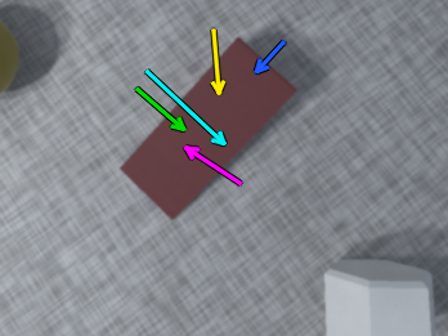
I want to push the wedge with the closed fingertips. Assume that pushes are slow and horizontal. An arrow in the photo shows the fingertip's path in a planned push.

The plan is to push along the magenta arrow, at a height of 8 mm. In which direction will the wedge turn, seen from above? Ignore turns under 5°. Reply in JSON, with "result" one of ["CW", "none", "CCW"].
{"result": "CW"}
